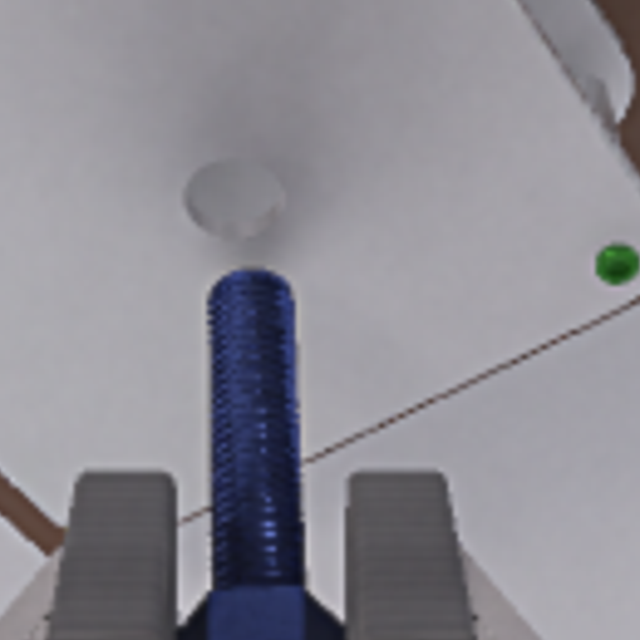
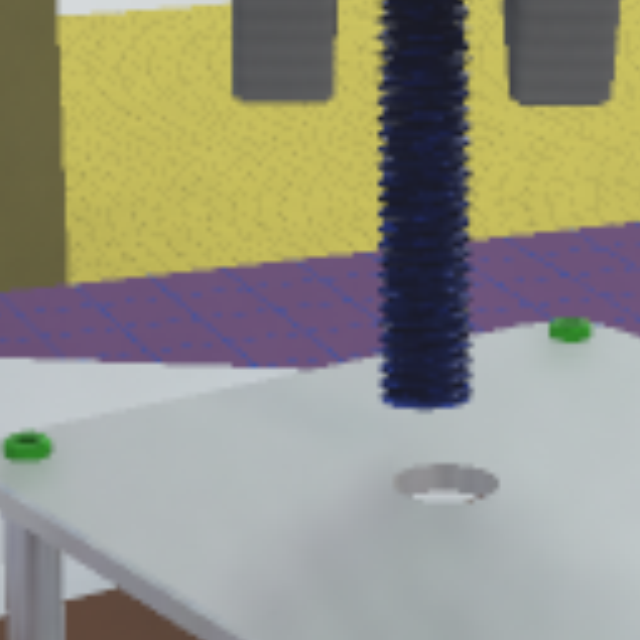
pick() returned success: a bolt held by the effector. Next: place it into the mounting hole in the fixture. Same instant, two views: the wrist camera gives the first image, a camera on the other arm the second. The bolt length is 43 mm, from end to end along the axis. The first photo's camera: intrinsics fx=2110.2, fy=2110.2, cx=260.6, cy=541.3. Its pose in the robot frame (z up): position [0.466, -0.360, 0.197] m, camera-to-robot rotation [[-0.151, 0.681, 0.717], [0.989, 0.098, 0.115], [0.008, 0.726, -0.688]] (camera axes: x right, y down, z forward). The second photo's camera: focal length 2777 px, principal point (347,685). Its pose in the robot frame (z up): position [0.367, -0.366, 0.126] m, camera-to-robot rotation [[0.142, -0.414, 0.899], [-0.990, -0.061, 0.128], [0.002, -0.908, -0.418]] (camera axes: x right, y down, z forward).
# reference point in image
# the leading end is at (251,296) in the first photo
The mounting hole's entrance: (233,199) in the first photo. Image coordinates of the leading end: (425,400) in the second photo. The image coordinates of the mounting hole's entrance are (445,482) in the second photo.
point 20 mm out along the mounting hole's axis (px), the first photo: (233,348)
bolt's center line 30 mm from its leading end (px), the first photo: (258,566)
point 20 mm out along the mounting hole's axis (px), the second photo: (450,244)
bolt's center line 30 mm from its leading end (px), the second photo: (423,32)
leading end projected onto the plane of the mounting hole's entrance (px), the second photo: (424,452)
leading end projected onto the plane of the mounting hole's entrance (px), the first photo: (251,263)
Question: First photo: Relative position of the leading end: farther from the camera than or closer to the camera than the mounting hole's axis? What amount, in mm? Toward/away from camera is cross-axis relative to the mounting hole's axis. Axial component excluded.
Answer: farther, 7.3 mm
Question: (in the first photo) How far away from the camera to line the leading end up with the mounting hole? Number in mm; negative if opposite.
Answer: -7.3
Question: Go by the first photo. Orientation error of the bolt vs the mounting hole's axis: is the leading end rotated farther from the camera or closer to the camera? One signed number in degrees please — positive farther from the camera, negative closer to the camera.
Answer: -7
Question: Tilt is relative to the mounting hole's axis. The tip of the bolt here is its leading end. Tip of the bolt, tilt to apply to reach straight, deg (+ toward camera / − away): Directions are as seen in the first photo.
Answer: -7°
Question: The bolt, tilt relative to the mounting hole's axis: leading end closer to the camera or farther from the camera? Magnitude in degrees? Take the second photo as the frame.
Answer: closer, 7°
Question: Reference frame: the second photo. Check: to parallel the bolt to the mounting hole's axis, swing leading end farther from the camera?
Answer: yes
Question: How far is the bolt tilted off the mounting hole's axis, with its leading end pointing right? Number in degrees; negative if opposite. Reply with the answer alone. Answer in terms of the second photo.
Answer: 1
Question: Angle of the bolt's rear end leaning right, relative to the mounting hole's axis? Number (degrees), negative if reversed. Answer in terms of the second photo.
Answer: -1
